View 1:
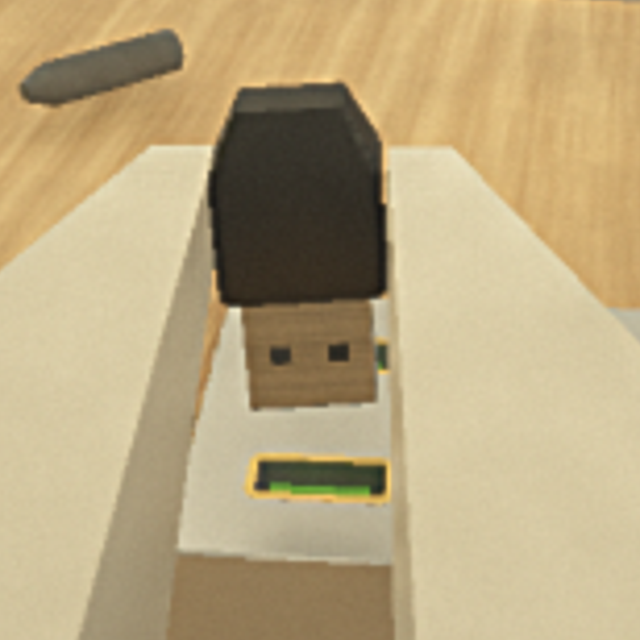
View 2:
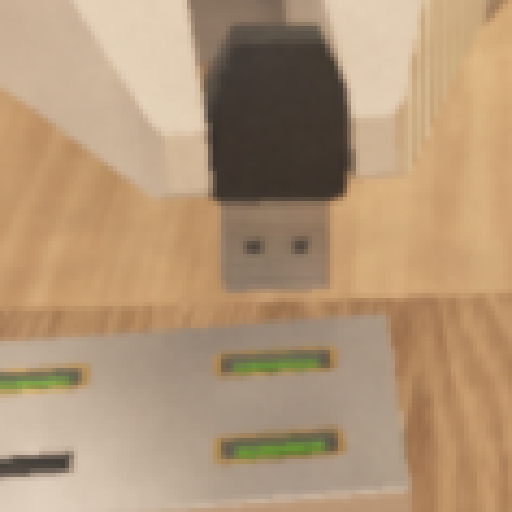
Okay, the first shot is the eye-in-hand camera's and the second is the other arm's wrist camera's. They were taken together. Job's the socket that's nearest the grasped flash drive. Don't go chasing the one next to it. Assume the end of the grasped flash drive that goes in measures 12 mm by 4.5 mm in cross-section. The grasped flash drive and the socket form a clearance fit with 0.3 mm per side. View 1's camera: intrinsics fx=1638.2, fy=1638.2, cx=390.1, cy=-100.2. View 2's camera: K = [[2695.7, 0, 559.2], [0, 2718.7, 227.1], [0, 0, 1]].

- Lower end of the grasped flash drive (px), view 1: (314, 394)
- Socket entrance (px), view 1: (321, 478)
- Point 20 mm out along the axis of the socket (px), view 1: (321, 295)
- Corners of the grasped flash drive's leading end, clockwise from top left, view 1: (252, 385), (378, 377), (378, 404), (249, 412)
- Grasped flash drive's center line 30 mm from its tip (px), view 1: (290, 99)
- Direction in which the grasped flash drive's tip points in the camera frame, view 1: [0.06, 0.96, 0.27]
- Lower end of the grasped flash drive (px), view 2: (275, 283)
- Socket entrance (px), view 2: (275, 361)
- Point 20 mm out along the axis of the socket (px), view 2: (263, 201)
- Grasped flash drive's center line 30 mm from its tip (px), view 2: (277, 35)
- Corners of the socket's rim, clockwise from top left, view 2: (221, 356), (329, 348), (331, 367), (221, 375)
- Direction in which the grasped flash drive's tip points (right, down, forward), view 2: [-0.05, 0.91, 0.41]
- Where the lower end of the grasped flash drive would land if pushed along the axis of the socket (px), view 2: (280, 359)
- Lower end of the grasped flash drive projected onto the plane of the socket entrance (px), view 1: (314, 481)
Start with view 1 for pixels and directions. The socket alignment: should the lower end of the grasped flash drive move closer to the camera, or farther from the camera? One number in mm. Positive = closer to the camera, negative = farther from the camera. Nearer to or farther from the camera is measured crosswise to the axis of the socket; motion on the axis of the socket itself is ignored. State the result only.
0
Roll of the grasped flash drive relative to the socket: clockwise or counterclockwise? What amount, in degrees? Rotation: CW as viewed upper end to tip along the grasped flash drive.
Counterclockwise, 4°
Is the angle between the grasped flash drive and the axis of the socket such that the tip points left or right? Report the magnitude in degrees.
Right, 4°
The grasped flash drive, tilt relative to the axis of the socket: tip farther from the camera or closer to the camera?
Closer
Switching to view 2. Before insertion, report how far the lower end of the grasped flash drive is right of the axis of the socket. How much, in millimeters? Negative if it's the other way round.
1
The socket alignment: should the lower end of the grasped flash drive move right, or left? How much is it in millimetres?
Left, 1 mm
